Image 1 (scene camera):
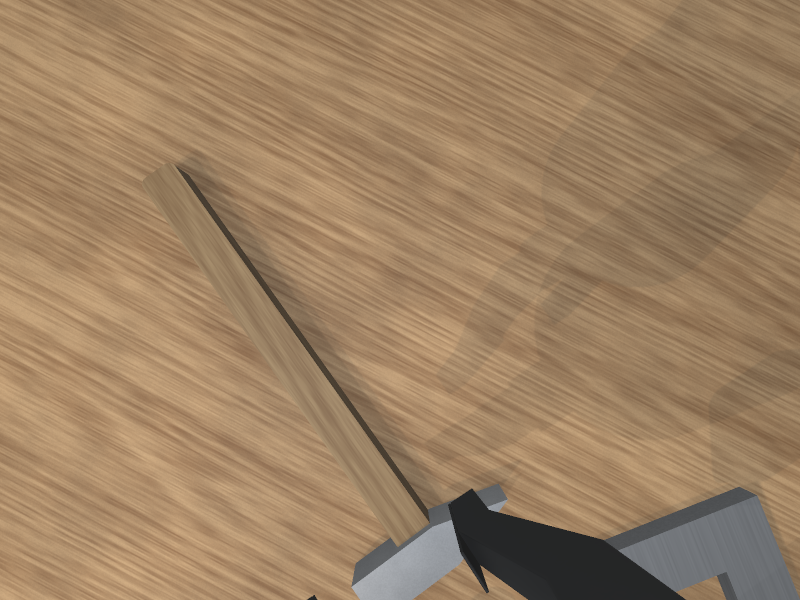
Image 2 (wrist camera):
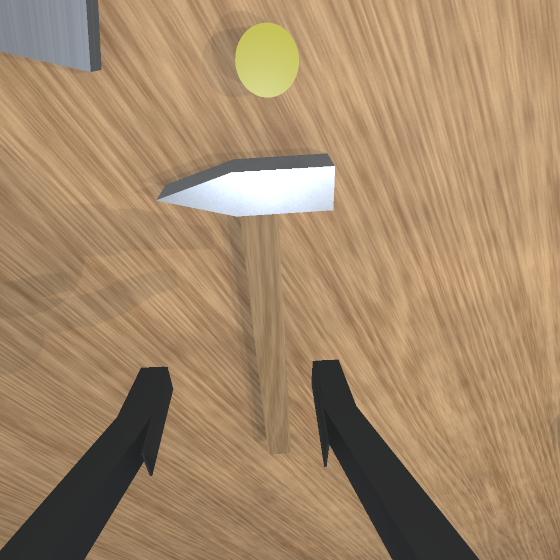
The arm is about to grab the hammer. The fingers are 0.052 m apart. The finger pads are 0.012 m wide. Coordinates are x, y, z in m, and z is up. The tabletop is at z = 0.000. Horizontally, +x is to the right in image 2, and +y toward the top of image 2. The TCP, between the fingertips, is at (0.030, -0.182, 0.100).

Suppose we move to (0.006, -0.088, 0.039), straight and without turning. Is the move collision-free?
Yes.

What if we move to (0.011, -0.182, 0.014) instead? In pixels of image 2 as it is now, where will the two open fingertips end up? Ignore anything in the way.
(168, 259) and (260, 256)

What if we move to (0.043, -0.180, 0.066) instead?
(216, 312) and (332, 308)

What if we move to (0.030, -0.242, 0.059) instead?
(204, 392) and (297, 387)

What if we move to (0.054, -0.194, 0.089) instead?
(239, 373) and (363, 368)
